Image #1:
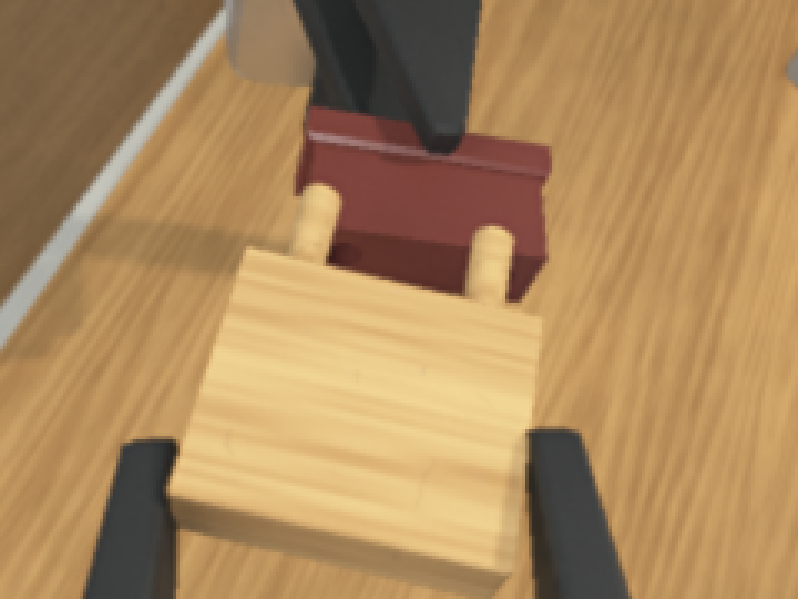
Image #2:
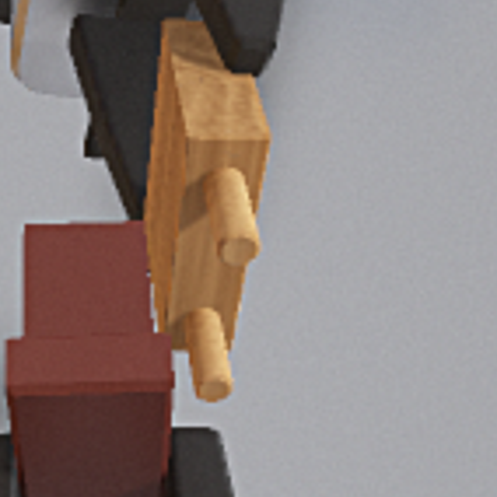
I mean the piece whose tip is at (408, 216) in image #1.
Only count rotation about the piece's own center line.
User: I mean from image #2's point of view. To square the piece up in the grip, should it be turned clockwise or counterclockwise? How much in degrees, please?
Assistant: 7.7 degrees clockwise
